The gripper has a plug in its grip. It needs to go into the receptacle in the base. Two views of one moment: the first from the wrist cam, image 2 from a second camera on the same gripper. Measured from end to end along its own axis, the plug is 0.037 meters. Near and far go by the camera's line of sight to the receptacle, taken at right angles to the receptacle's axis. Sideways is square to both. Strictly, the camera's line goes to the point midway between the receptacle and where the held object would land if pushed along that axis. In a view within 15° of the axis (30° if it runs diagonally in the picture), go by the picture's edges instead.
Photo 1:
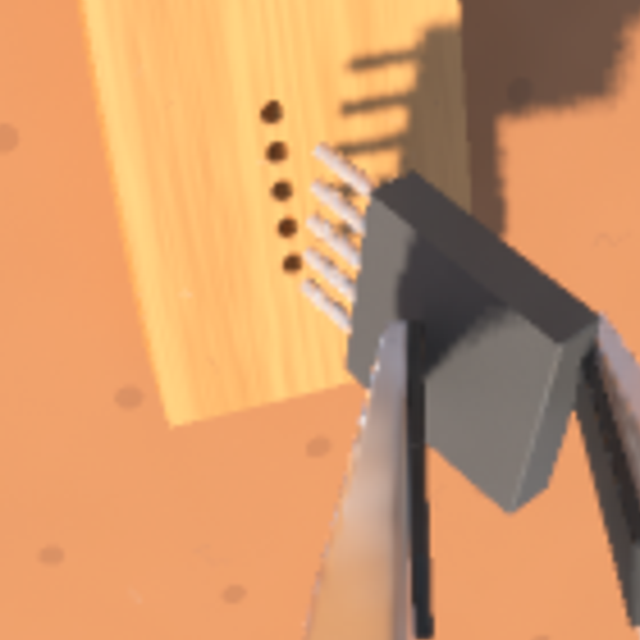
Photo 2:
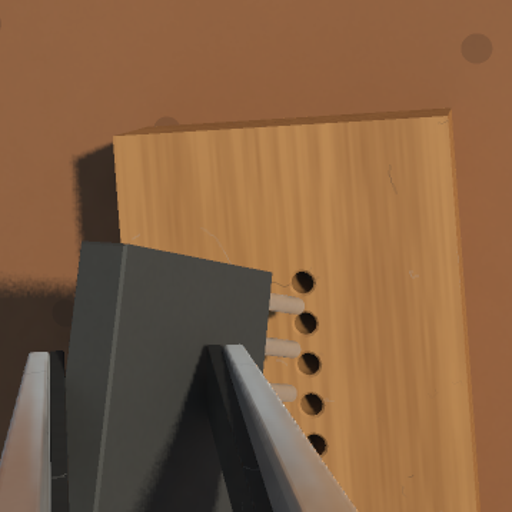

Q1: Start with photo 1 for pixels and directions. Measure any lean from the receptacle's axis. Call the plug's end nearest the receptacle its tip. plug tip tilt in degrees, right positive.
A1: -17
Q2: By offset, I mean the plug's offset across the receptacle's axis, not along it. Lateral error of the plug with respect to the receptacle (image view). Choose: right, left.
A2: Right
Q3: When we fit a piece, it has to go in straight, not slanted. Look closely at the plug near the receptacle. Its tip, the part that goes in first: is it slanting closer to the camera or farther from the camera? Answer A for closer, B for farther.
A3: A
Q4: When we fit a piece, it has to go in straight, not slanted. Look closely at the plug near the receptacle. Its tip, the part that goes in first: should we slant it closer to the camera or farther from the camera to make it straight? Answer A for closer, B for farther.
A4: B
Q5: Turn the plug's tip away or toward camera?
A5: away
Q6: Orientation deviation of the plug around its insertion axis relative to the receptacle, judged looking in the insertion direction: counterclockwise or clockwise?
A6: clockwise
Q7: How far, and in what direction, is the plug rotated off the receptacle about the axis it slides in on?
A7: 4 degrees clockwise
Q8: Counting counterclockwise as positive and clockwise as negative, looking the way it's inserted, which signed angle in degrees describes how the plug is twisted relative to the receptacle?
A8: -4°
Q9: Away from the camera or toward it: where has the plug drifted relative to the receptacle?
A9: Toward it
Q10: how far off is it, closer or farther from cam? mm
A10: closer, 1 mm
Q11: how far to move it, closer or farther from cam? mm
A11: farther, 1 mm
